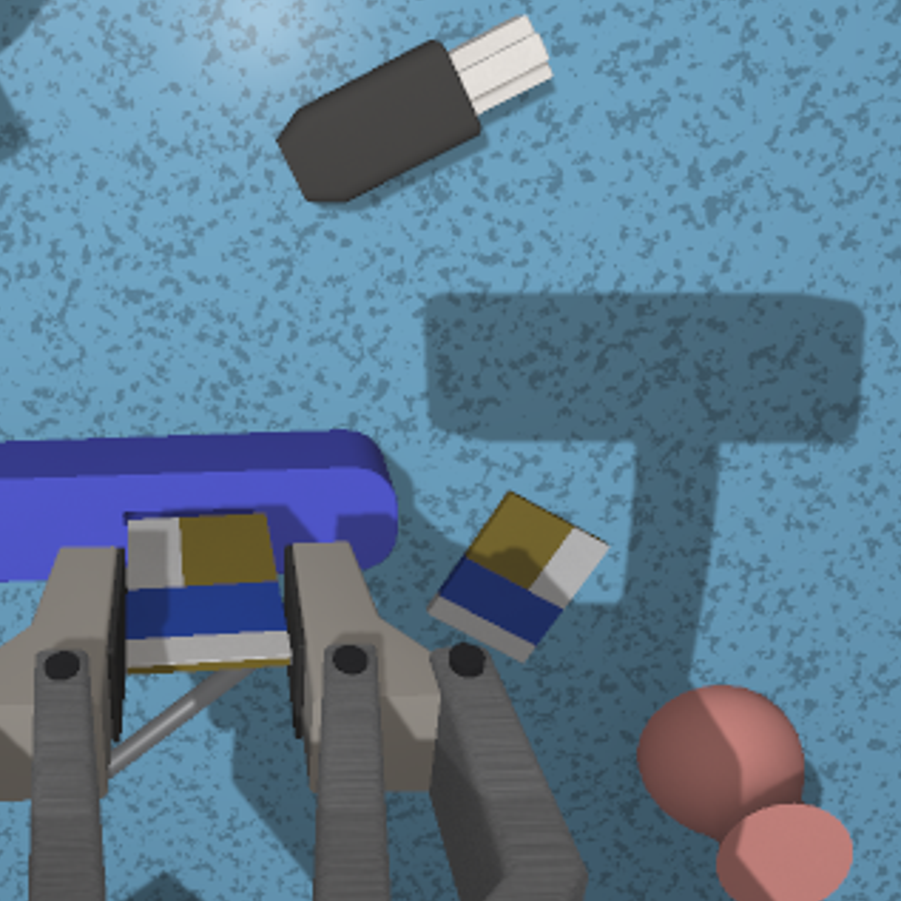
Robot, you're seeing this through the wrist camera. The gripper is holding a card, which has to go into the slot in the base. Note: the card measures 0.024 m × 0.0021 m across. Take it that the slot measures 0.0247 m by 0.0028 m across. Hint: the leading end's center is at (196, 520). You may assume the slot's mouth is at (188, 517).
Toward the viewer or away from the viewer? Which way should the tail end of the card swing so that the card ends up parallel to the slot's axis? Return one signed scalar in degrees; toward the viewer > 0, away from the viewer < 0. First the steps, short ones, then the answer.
If it were straight, the card would be seen about 28° from end-on
It's seen about 40° from end-on
Its tail end leans 40 - 28 = 12° away from the viewer, so its leading end points toward the viewer
Final answer: 12
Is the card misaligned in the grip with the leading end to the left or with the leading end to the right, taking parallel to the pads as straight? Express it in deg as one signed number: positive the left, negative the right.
3
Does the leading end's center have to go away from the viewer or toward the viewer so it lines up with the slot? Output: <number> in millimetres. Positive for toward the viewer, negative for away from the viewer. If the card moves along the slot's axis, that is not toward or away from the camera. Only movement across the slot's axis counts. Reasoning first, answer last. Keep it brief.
Leading end at (196, 520), slot at (188, 517)
Gap along the axis ≈ 12.2 mm
Pushed straight in, it lands at (200, 488)
Its miss has a component of 29.4 px toward the viewer
Scale that way ≈ 4.86 px/mm
Offset = 29.4 / 4.86 = 6.0 mm
Final answer: -6.0
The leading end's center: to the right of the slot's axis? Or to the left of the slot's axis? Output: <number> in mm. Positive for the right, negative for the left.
1.5
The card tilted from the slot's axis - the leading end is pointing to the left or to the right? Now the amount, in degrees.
7° left
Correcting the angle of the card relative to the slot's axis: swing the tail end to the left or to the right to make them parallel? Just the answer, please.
left
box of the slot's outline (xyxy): [122, 508, 254, 526]
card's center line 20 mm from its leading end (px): (204, 605)
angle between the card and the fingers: 4°
